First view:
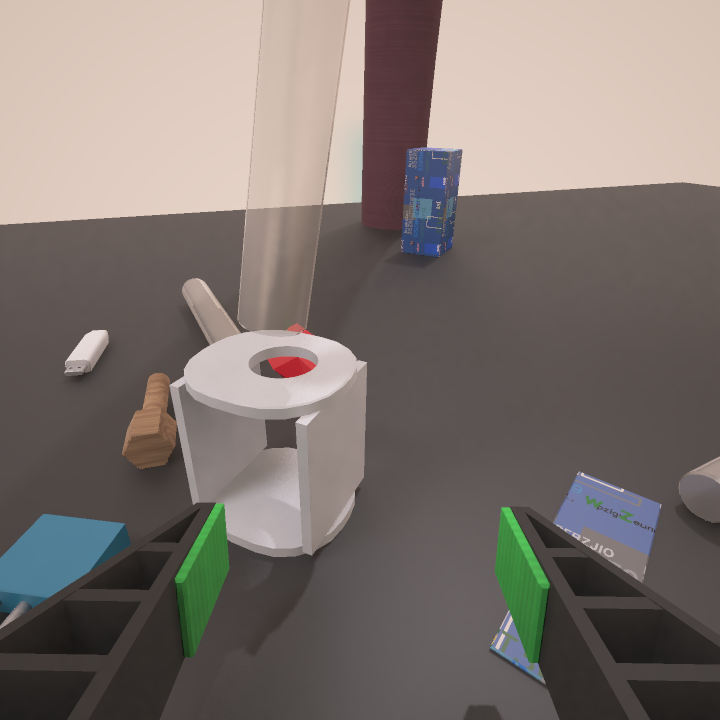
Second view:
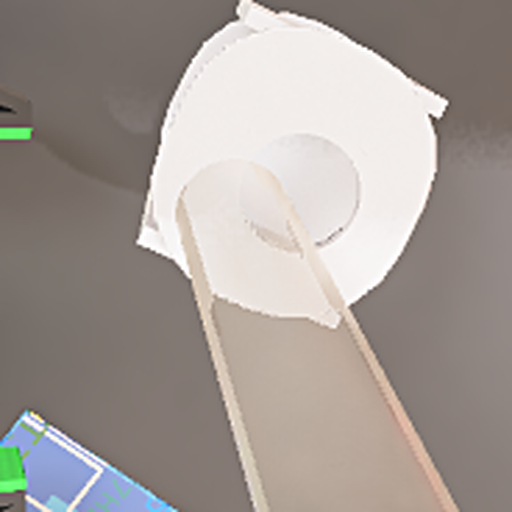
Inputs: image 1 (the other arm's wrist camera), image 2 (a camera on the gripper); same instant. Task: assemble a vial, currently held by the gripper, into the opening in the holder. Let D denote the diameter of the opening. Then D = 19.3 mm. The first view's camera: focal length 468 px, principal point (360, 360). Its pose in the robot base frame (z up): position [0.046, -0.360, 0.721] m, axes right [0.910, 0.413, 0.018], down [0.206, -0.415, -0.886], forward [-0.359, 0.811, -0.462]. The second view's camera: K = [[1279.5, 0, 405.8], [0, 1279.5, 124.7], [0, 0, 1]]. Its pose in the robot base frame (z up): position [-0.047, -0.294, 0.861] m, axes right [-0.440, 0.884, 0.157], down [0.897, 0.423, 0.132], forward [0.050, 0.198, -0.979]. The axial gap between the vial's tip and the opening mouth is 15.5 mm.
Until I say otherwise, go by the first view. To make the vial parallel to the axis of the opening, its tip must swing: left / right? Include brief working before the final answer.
Tip at (272, 326)
50 mm back along its center line: (296, 95)
If it were straight, that would be at (254, 87)
The difference has a component of 42.7 px right
At about 5.1 px/mm, that's 42.7 / 5.1 = 8.4 mm
Its rear end leans asin(8.4 / 50) = 10° that way, so its tip points left
So: right
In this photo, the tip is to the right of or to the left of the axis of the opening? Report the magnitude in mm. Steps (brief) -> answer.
Tip at (272, 326), opening at (283, 361)
Gap along the axis ≈ 15.5 mm
Pushed straight in, it lands at (276, 381)
Its miss has a component of 8.7 px left
Scale that way ≈ 3.78 px/mm
Offset = 8.7 / 3.78 = 2.3 mm
So: left, 2.3 mm
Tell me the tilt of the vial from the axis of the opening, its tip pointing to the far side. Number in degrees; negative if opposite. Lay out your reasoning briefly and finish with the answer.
If it were straight, the vial would be seen about 67° from end-on
It's seen about 72° from end-on
Its rear end leans 72 - 67 = 5° to the far side, so its tip points to the near side
So: -5
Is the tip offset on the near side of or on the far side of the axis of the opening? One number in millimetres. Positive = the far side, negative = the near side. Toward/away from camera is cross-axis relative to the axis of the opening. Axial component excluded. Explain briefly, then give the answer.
Tip at (272, 326), opening at (283, 361)
Gap along the axis ≈ 15.5 mm
Pushed straight in, it lands at (276, 381)
Its miss has a component of 19.8 px to the near side
Scale that way ≈ 1.79 px/mm
Offset = 19.8 / 1.79 = 11.1 mm
So: -11.1
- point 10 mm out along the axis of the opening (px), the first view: (281, 328)
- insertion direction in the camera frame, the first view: [-0.02, 0.89, 0.46]
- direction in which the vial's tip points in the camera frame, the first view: [-0.17, 0.92, 0.35]
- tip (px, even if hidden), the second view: (231, 210)
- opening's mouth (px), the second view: (300, 193)
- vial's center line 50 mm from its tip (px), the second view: (293, 364)
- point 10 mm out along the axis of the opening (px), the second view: (305, 205)
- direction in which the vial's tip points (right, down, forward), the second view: [-0.26, -0.28, 0.92]
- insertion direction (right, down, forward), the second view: [-0.16, -0.13, 0.98]
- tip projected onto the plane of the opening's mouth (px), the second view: (229, 191)
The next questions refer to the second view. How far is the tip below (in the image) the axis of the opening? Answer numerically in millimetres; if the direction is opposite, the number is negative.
-0.6
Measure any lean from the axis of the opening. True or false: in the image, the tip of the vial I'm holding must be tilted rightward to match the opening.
True
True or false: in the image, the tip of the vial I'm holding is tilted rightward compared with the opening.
False
